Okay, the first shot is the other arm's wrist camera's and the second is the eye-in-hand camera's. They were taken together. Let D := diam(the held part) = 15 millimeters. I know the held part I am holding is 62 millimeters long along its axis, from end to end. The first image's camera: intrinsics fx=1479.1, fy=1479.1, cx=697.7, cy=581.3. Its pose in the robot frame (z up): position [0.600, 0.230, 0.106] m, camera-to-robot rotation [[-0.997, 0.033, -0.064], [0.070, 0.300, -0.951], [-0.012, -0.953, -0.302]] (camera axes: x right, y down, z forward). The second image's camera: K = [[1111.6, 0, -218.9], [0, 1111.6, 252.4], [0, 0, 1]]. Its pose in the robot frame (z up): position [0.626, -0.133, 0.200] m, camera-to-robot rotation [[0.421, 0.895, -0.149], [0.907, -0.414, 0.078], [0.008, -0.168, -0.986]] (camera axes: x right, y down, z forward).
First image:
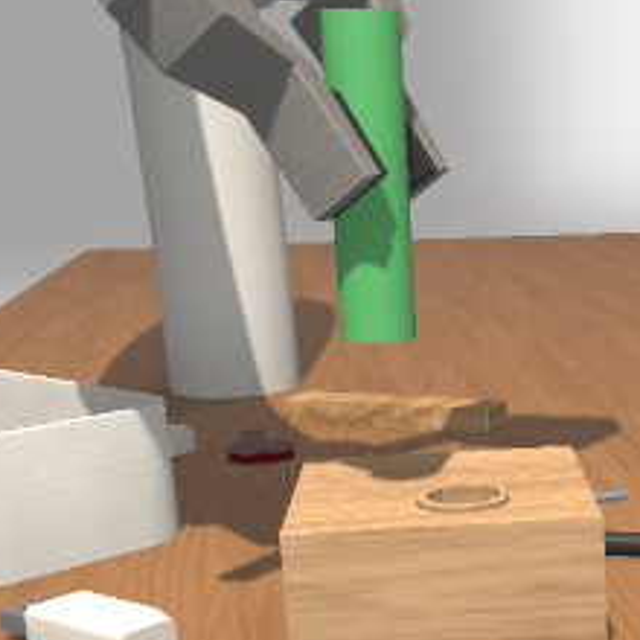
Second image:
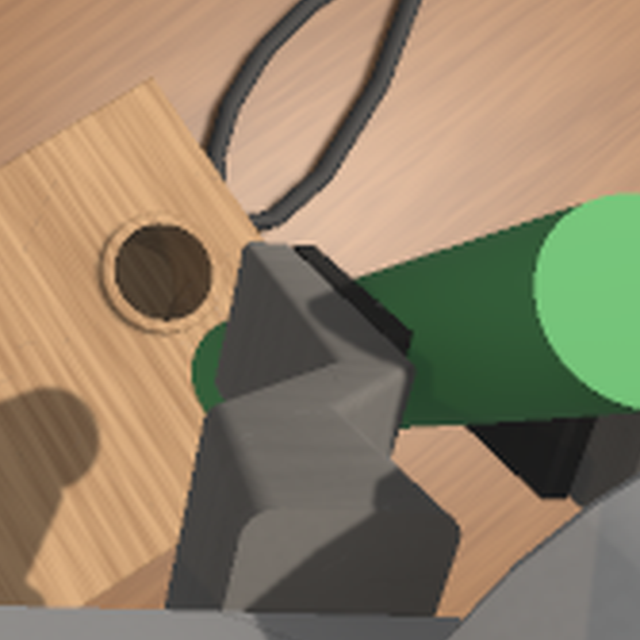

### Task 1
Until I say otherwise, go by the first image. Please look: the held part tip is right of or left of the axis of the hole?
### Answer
Left
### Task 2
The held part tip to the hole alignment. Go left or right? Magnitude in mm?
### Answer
Right, 14.6 mm
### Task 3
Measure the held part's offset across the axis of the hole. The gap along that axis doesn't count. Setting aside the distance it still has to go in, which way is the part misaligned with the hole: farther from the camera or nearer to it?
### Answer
Farther
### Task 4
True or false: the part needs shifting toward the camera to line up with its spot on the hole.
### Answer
True
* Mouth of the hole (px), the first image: [462, 494]
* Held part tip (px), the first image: [379, 337]
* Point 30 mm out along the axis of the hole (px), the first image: [453, 348]
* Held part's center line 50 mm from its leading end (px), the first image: [363, 78]
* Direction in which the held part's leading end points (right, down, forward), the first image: [-0.01, 0.95, 0.32]
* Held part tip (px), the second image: [251, 376]
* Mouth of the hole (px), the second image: [163, 271]
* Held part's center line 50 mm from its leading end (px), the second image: [523, 323]
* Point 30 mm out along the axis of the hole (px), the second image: [245, 236]
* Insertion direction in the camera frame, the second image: [-0.01, 0.17, 0.99]
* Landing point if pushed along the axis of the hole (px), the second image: [163, 388]
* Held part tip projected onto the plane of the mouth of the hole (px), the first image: [390, 486]
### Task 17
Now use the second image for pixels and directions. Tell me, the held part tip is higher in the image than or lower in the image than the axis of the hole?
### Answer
Lower
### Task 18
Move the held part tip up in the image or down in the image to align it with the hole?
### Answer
Up
